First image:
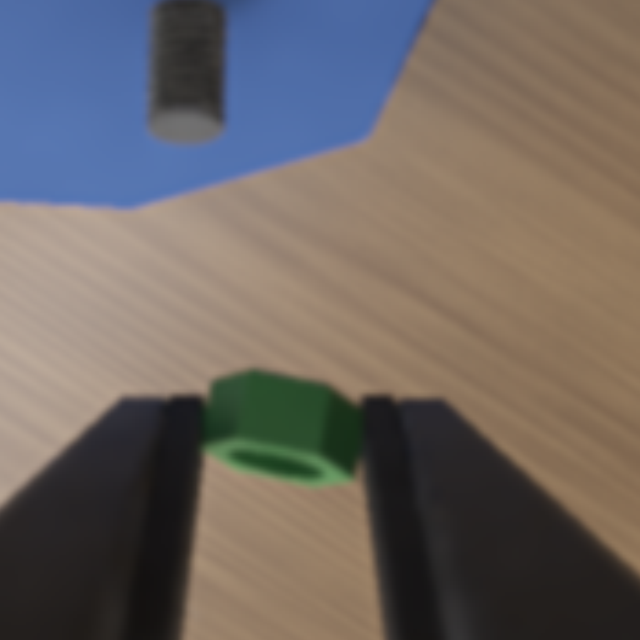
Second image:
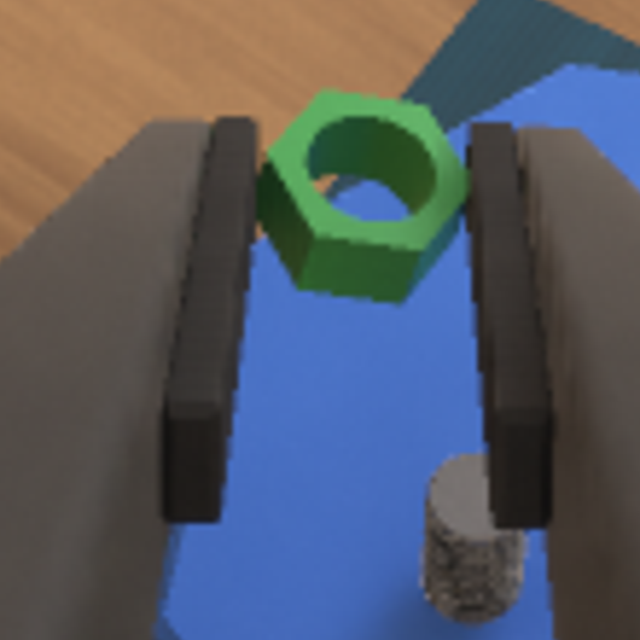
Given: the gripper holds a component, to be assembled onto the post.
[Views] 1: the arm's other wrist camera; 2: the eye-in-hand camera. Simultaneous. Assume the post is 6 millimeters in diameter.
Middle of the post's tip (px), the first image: (185, 129)
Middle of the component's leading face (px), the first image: (289, 392)
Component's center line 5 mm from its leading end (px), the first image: (275, 463)
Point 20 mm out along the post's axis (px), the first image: (179, 405)
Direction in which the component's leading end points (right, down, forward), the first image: [0.21, -0.89, 0.41]
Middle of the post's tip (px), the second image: (478, 495)
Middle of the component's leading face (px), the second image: (351, 227)
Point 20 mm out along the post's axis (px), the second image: (493, 287)
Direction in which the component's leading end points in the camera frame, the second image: [-0.22, 0.68, 0.70]
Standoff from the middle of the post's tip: 17.5 mm
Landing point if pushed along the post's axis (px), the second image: (349, 408)
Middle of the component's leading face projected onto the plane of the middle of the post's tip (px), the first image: (287, 160)
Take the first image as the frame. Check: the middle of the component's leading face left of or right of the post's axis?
Right
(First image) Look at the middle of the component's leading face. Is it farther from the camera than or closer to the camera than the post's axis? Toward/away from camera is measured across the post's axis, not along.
Farther
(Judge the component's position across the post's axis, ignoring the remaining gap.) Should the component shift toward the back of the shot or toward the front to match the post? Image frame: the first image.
Toward the front
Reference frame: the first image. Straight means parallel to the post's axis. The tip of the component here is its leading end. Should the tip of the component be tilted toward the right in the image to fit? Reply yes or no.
no
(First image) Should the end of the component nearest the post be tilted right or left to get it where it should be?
left
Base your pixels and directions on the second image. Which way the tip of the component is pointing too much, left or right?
It points too much to the left.
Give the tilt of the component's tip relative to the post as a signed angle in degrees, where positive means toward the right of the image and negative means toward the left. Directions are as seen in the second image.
-11°
